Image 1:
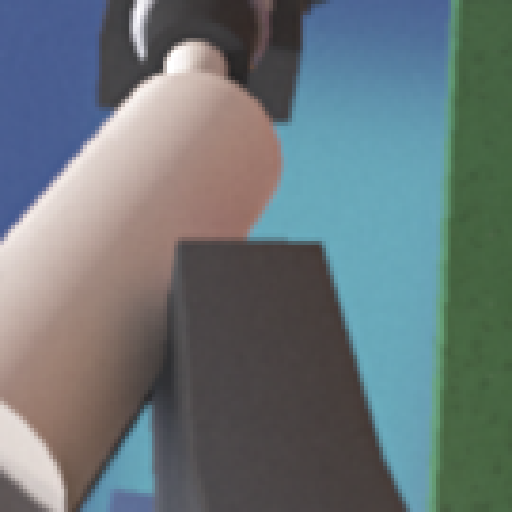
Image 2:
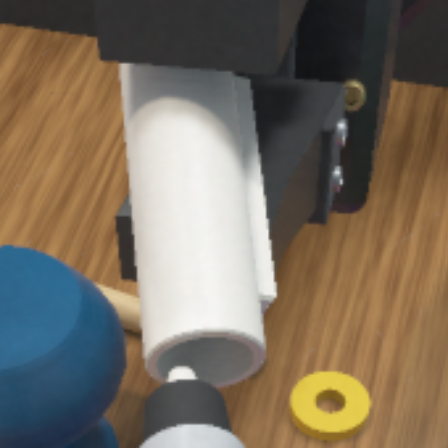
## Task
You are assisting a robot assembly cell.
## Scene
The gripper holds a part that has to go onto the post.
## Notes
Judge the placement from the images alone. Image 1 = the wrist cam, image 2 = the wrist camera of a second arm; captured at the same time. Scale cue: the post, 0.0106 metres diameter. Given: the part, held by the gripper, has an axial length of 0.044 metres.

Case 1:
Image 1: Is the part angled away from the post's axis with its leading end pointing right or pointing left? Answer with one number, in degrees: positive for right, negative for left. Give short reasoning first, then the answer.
Leading end at (199, 150)
30 mm back along its center line: (50, 348)
If it were straight, that would be at (175, 375)
The difference has a component of 128.0 px left
At about 14.23 px/mm, that's 128.0 / 14.23 = 9.0 mm
Its back end leans asin(9.0 / 30) = 17° that way, so its leading end points right
Answer: 17

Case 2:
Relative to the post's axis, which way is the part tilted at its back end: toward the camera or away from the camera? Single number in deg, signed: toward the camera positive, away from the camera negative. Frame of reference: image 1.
0

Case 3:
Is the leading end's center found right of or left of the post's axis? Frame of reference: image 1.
right

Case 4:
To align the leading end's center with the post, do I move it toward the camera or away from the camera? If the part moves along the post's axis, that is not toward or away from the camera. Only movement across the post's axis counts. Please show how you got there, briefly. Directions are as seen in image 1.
Image 1: leading end at (199, 150), post at (192, 97)
Image 2: leading end at (205, 362), post at (181, 376)
Let g be the gap along the axis, d the offset away from image 1's camera, and s the offset to the right in image 1
s ≈ 1.2 mm
In image 1 it looks 4.3 mm out along the axis: 0.48 g + 0.88 d - 0.01 s = 4.3
In image 2 it looks 1.4 mm out along the axis: 0.71 g - 0.03 d - 0.71 s = 1.4
Solving: g = 3.3 mm, d = 3.1 mm
Answer: toward
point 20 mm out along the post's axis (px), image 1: (176, 227)
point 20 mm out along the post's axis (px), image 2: (169, 265)
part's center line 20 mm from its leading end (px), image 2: (191, 220)
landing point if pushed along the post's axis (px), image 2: (208, 381)
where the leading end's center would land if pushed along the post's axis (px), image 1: (201, 131)

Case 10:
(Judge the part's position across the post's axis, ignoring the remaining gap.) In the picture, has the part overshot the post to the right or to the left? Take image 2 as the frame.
It has overshot to the right.

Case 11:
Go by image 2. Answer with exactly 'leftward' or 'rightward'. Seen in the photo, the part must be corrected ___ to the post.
leftward
